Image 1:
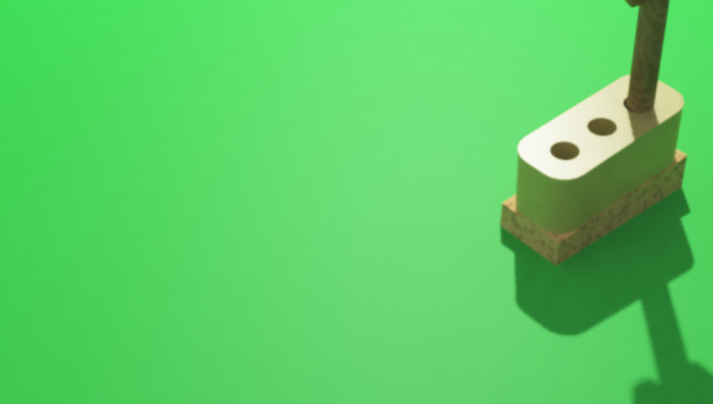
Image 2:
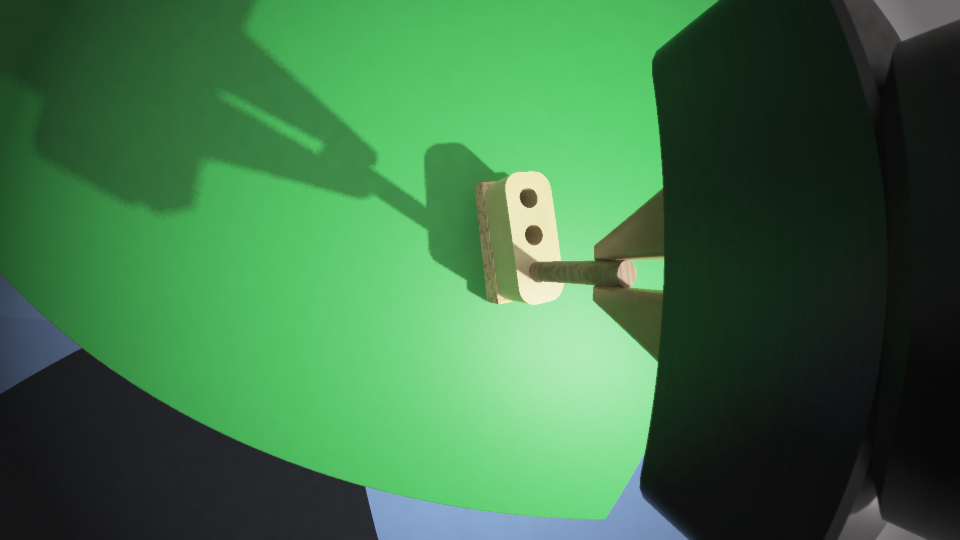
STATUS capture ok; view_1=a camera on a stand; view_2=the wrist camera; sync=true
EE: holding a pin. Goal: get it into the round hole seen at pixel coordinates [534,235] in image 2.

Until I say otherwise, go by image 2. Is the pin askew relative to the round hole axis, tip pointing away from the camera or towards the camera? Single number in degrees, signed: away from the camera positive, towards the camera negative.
0
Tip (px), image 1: [640, 103]
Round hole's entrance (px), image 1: [602, 126]
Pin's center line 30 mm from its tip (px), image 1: [652, 18]
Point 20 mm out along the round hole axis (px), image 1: [608, 71]
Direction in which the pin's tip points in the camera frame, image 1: [0.05, 0.73, 0.68]
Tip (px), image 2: [537, 271]
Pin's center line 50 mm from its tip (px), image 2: [623, 273]
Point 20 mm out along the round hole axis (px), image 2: [561, 231]
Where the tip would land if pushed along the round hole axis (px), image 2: [535, 271]
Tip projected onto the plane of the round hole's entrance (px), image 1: [640, 106]
